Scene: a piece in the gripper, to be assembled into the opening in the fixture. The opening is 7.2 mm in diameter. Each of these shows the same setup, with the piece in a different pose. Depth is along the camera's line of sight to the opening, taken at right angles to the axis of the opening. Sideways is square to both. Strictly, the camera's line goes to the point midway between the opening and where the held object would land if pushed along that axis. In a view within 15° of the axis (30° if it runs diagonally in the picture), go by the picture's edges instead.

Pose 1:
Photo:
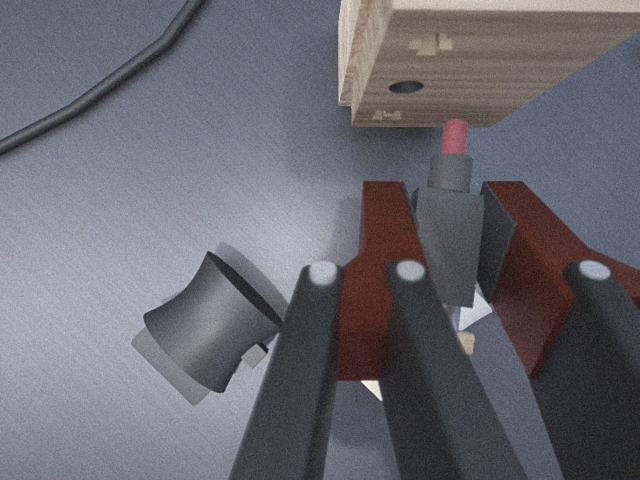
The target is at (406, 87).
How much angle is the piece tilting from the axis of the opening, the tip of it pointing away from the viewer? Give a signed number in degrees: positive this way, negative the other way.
7

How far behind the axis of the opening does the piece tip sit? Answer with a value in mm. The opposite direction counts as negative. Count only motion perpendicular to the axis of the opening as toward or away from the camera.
20

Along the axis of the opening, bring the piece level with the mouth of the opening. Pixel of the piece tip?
(455, 109)

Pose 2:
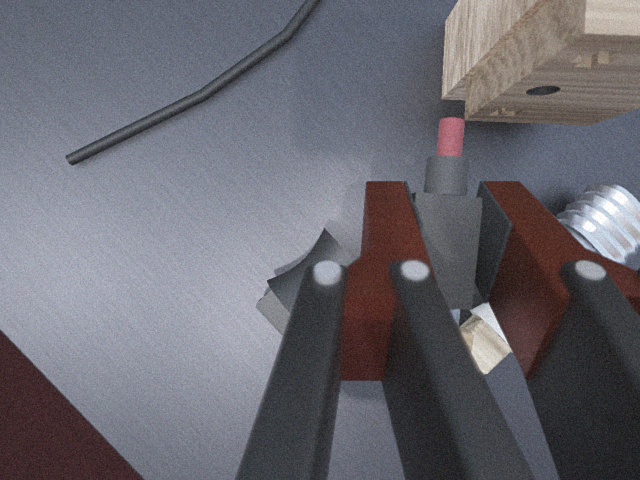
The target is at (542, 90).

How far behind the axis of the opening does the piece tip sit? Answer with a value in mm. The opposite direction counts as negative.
-10

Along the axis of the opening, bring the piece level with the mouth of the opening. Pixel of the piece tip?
(453, 86)

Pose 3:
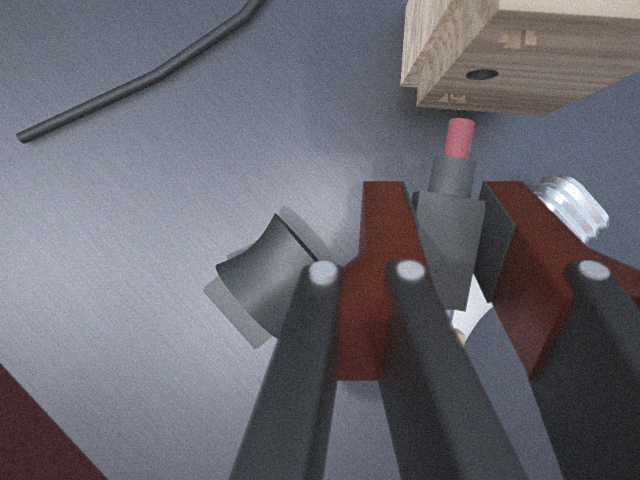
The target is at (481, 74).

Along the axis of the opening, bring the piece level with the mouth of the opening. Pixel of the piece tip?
(466, 74)

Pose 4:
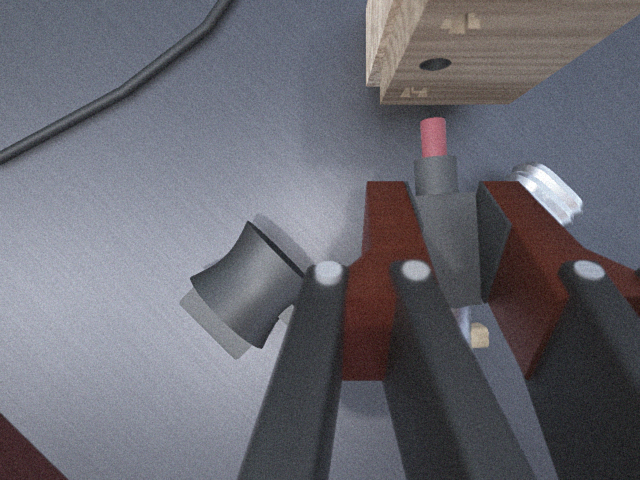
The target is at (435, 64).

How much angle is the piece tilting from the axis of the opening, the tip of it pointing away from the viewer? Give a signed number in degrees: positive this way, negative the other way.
-1

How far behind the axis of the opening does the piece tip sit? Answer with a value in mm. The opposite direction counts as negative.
2

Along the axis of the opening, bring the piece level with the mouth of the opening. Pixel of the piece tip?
(432, 68)

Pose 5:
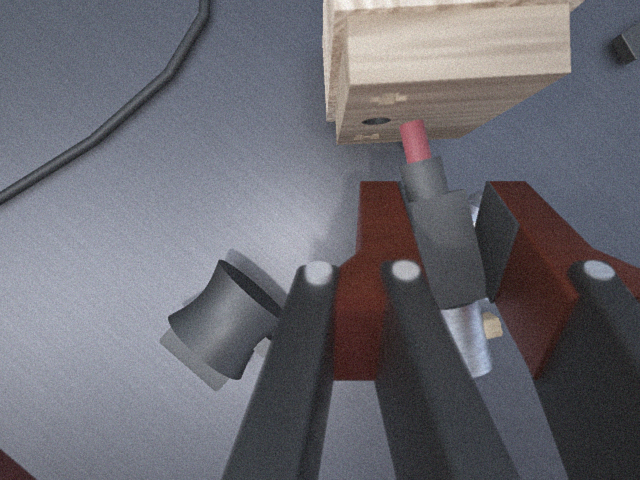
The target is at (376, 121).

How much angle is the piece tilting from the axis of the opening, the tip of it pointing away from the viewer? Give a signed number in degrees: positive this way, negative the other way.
-4

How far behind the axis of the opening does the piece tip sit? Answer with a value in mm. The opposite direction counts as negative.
-4

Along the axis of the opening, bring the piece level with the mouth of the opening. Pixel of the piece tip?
(410, 114)
